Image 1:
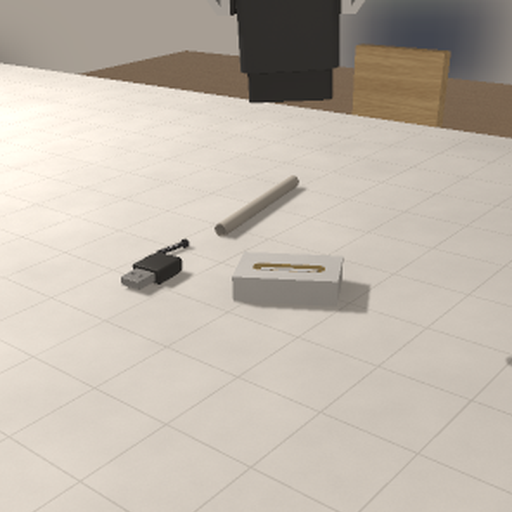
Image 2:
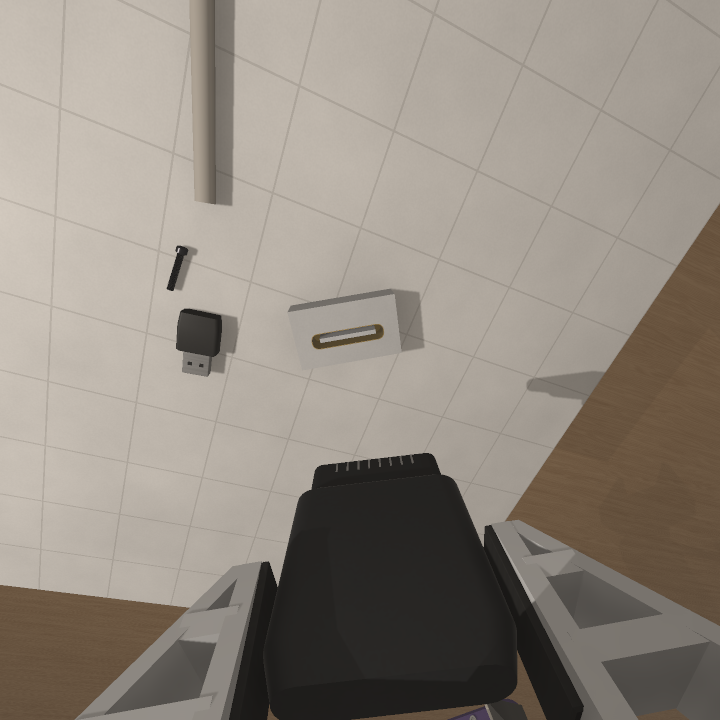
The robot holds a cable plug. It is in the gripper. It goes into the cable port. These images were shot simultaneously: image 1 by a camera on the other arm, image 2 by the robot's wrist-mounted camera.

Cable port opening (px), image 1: [288, 267]
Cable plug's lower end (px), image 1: [290, 100]
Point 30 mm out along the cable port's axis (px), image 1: [288, 204]
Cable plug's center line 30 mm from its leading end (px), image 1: [287, 13]
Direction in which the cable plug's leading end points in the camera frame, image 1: [0.07, 0.86, 0.50]
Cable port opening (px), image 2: [348, 336]
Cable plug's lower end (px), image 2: [375, 468]
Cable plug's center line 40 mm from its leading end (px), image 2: [388, 626]
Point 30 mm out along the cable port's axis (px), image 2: [350, 362]
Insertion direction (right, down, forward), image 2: [-0.10, -0.38, 0.92]
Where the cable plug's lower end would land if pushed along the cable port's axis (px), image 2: [357, 359]
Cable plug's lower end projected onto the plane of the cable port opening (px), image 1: [290, 279]
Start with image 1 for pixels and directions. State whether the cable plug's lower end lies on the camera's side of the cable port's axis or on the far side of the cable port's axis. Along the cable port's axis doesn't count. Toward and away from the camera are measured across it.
Camera's side
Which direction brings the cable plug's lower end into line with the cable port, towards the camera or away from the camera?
Away
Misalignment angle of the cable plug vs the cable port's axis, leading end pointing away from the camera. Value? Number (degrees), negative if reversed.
-5
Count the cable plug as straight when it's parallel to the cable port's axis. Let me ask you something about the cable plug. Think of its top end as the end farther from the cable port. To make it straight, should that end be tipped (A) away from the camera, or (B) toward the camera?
B
